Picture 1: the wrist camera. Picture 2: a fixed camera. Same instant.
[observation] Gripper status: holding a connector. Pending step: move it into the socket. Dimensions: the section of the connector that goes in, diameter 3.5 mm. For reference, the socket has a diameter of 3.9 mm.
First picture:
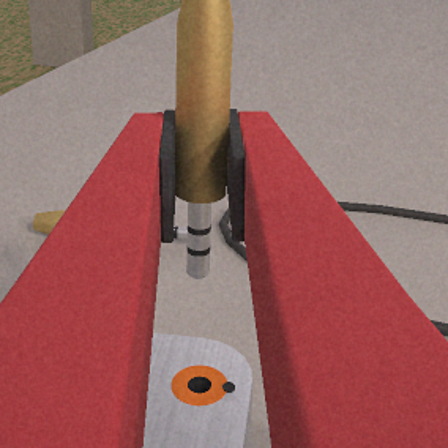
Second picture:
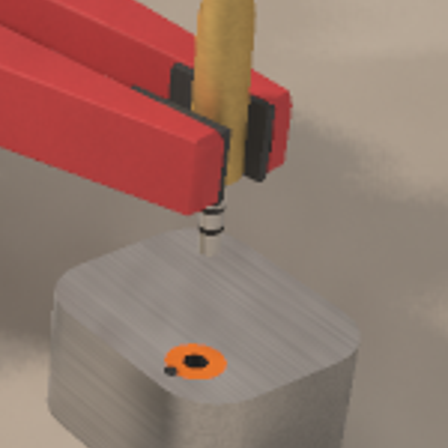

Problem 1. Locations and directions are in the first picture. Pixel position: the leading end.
[197, 274]
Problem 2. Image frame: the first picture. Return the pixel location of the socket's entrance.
[199, 384]
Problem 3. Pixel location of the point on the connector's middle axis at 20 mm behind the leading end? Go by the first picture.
[201, 153]
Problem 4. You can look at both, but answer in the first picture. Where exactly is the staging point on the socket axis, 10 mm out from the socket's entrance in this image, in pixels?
[198, 331]
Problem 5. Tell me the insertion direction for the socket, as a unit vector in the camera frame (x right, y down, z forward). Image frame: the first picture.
[0.01, 0.96, 0.27]
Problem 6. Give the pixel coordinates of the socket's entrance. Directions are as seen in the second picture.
[195, 361]
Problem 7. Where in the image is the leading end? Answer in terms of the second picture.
[208, 252]
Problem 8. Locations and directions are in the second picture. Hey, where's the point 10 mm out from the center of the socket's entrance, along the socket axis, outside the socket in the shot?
[201, 308]
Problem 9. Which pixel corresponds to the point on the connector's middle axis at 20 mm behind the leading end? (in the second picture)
[217, 136]
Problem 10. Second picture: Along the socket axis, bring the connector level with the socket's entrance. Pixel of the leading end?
[195, 361]
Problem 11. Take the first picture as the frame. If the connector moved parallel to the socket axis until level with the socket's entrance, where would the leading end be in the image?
[199, 384]
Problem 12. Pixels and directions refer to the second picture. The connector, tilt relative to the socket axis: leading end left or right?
right
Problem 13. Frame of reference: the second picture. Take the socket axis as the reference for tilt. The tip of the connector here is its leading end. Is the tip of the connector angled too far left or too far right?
Too far right
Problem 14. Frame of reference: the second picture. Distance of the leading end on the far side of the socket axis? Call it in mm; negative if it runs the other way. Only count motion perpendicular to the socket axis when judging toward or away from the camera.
0
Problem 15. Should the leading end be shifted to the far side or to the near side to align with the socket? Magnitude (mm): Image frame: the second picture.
0 mm
